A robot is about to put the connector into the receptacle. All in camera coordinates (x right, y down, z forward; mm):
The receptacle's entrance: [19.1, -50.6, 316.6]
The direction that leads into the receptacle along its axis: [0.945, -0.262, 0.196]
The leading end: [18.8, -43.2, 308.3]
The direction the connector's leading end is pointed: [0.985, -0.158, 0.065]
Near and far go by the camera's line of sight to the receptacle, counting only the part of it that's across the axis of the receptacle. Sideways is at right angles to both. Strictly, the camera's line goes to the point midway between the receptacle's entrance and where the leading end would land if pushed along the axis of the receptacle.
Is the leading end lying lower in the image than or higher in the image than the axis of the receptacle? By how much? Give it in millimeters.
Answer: 5.9 mm lower
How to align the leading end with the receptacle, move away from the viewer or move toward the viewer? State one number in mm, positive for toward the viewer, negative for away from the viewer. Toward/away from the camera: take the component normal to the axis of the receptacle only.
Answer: -8.6
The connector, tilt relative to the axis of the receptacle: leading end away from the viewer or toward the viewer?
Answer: toward
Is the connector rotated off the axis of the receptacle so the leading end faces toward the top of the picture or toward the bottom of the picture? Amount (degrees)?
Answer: 5° down
